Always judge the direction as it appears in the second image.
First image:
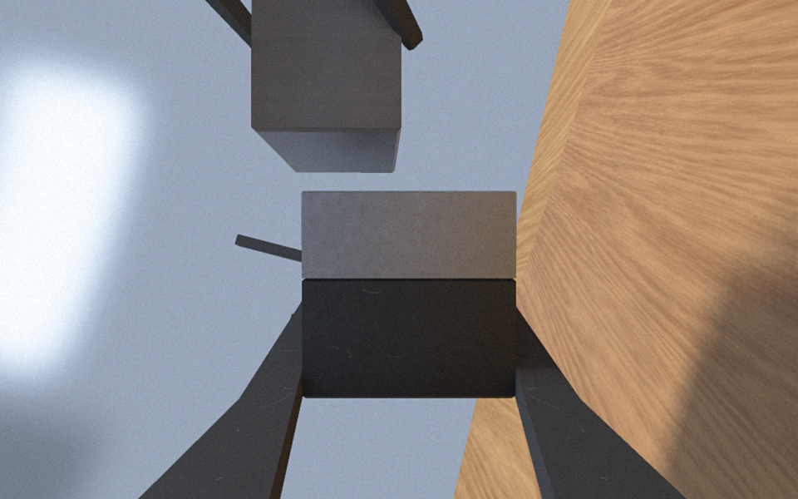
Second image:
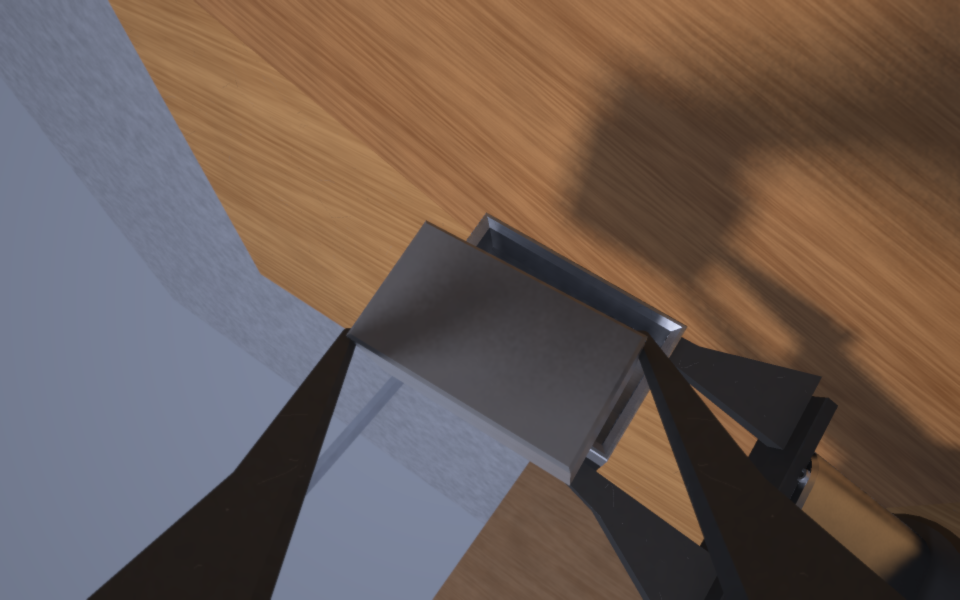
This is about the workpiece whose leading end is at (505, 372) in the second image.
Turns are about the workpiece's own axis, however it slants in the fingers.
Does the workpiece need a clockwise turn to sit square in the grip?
no

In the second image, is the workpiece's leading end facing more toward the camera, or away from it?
away

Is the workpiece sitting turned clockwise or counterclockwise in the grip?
clockwise
